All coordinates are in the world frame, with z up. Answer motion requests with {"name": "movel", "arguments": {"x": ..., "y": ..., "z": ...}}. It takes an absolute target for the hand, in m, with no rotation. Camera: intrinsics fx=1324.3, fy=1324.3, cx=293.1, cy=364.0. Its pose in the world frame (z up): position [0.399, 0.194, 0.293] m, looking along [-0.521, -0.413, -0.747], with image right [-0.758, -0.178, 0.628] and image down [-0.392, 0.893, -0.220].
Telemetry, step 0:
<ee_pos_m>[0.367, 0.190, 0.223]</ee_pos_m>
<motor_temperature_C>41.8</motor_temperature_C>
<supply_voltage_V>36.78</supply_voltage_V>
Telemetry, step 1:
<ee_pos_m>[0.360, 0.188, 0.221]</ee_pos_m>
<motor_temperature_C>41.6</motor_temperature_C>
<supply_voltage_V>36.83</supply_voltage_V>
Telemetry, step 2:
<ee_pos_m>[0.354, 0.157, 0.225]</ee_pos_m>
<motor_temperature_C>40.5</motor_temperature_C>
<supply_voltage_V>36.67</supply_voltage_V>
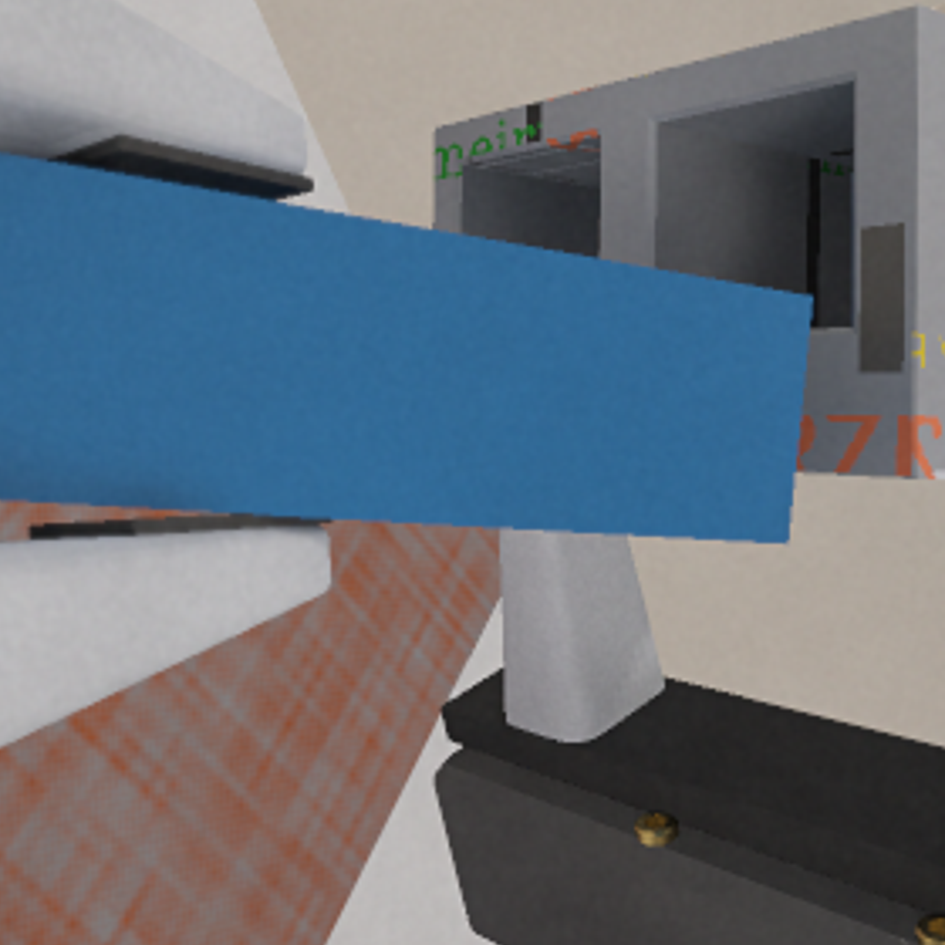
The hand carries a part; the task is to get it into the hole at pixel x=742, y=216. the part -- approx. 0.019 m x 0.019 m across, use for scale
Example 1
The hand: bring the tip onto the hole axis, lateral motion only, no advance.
{"name": "movel", "arguments": {"x": 0.360, "y": 0.141, "z": 0.227}}
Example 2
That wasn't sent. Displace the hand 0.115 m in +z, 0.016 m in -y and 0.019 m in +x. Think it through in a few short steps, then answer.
Now at [0.354, 0.157, 0.225]
Move by [0.019, -0.016, 0.115]
x: 0.354 + 0.019 = 0.373
y: 0.157 - 0.016 = 0.141
z: 0.225 + 0.115 = 0.340
So: {"name": "movel", "arguments": {"x": 0.373, "y": 0.141, "z": 0.340}}
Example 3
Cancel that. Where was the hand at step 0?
[0.367, 0.190, 0.223]
